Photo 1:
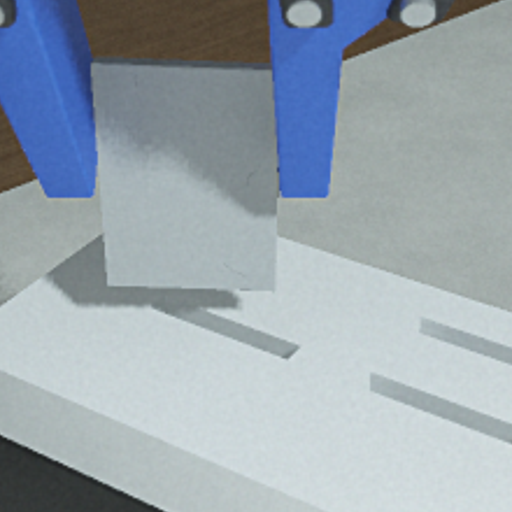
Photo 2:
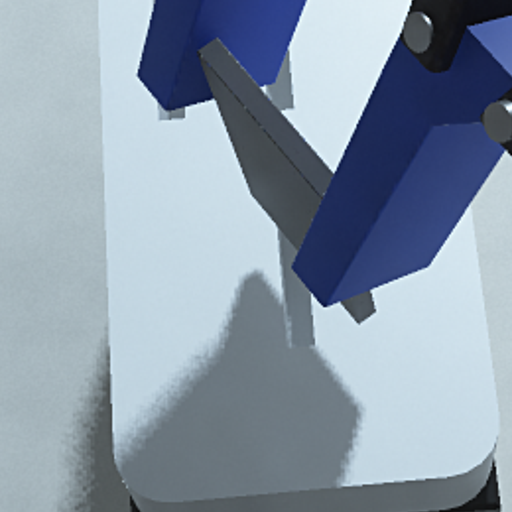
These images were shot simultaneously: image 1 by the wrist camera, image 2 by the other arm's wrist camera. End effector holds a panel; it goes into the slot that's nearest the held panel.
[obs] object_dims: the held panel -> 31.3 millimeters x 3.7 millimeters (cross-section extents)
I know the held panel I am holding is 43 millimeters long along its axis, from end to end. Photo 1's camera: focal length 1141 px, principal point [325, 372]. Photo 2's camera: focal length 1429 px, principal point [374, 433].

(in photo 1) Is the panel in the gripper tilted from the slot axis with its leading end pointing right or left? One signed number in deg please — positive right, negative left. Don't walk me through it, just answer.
-3.1
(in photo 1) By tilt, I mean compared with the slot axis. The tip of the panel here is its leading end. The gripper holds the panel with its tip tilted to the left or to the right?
The tip is tilted to the left.
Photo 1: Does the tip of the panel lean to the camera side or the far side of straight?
It leans to the camera side, by 4.8°.
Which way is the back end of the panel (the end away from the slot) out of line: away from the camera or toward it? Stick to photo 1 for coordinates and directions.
Away from the camera
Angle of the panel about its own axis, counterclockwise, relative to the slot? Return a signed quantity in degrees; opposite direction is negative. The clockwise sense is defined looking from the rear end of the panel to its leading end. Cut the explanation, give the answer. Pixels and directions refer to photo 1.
30.9
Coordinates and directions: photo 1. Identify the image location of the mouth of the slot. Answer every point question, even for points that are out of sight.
[223, 326]
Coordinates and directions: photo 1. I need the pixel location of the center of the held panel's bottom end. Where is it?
[192, 284]
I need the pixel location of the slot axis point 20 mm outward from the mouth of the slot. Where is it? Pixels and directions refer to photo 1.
[217, 239]
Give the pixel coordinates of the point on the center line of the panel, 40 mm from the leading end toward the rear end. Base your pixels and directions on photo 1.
[186, 77]
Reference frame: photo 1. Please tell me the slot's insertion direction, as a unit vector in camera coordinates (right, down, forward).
[0.00, 0.77, 0.63]
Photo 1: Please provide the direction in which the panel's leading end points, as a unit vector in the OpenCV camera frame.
[-0.04, 0.83, 0.56]
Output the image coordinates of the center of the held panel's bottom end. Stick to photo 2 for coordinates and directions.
[312, 252]
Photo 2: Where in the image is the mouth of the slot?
[293, 262]
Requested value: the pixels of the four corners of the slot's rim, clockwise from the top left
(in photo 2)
[273, 183], [300, 180], [315, 345], [286, 348]
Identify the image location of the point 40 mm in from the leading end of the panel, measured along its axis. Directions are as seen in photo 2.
[271, 125]
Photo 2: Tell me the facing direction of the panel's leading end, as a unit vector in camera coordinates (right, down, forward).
[0.11, 0.33, 0.94]
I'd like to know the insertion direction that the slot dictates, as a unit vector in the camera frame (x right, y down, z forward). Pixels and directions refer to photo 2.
[0.01, 0.35, 0.94]
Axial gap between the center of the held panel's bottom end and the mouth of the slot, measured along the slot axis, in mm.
11 mm
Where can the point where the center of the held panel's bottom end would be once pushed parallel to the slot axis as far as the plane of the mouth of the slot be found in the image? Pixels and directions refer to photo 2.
[315, 281]
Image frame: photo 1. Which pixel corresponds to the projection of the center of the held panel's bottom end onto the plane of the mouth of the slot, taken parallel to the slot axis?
[196, 329]
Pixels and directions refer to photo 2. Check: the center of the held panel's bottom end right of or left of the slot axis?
Right
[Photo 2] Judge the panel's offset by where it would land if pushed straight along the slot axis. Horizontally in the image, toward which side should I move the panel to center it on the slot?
The left.
